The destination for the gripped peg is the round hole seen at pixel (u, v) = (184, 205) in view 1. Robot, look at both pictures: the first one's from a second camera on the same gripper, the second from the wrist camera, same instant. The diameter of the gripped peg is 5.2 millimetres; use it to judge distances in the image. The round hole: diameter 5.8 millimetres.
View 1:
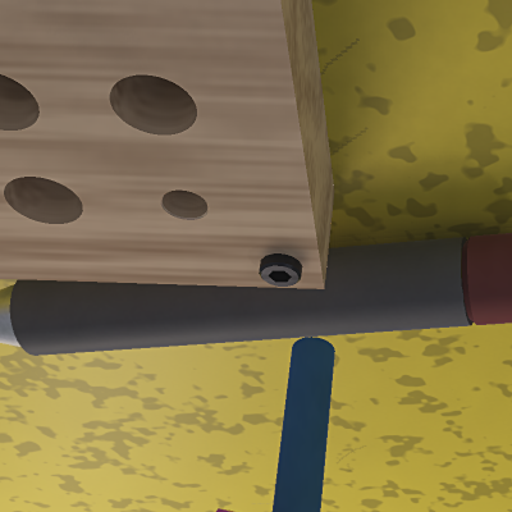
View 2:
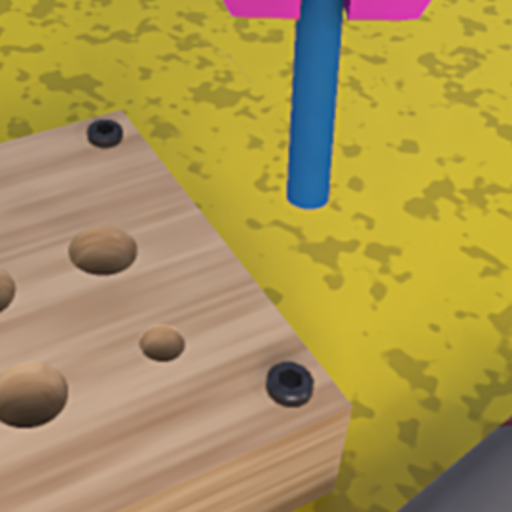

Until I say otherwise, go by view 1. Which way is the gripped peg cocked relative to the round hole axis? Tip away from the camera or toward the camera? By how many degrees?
8° away
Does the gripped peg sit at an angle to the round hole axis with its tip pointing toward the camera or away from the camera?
Away
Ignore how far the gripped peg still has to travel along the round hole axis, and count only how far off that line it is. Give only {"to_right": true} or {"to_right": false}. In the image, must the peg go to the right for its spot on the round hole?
{"to_right": false}
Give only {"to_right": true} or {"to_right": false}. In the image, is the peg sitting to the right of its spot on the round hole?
{"to_right": true}
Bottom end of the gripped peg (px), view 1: x=313, y=350
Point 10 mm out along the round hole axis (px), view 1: x=172, y=270
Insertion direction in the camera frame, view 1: [0.04, -0.87, 0.49]
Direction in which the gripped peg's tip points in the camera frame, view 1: [0.02, -0.80, 0.60]
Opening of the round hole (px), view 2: x=162, y=342
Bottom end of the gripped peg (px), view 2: x=307, y=197
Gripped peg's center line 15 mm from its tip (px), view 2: x=314, y=88
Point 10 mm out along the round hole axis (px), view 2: x=164, y=288
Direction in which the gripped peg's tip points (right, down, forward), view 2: [0.02, 0.89, 0.46]
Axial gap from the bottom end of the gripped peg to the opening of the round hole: 19.6 mm
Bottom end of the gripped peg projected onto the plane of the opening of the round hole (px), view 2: x=290, y=307
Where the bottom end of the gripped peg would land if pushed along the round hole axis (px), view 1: x=327, y=219
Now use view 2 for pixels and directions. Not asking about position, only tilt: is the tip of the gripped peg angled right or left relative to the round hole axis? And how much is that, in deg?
3° right
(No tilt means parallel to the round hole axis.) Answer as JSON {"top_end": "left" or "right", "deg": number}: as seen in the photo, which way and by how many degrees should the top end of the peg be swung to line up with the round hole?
{"top_end": "right", "deg": 3}
